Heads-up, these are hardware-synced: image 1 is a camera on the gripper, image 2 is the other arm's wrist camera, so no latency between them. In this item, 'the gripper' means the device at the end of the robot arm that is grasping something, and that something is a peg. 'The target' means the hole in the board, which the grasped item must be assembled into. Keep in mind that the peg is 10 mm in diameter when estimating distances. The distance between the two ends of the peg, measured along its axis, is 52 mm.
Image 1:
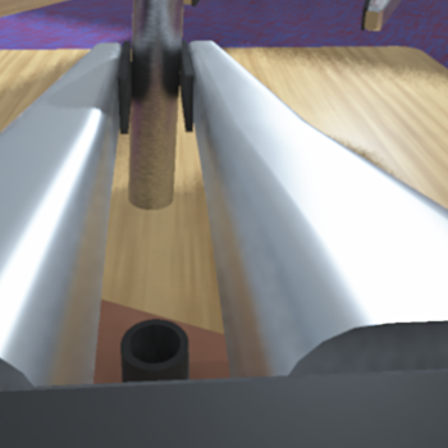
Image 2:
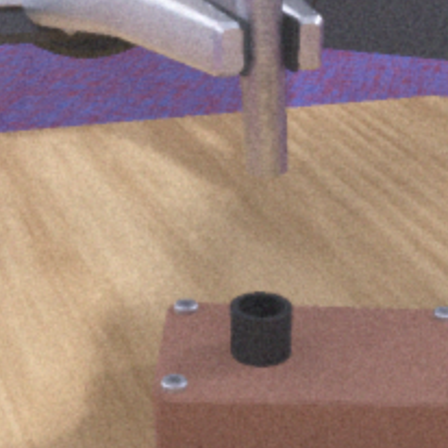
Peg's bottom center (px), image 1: [150, 197]
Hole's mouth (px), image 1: [154, 343]
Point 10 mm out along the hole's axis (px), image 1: [153, 307]
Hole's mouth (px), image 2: [261, 305]
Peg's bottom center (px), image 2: [266, 169]
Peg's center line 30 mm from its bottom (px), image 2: [260, 34]
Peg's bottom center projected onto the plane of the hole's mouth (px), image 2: [265, 310]
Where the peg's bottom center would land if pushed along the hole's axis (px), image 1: [154, 335]
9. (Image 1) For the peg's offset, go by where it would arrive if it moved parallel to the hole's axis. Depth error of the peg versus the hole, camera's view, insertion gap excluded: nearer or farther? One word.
farther
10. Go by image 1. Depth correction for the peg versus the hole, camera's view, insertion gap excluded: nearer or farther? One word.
nearer
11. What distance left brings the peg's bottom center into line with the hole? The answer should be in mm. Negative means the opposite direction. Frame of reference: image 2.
+1.1
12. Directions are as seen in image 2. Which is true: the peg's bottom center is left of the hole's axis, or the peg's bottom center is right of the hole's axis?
Right
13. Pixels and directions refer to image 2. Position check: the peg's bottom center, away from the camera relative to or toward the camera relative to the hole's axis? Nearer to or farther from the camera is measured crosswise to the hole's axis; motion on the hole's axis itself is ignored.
Toward
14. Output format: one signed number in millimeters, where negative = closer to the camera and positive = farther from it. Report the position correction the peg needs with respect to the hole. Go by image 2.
2.3
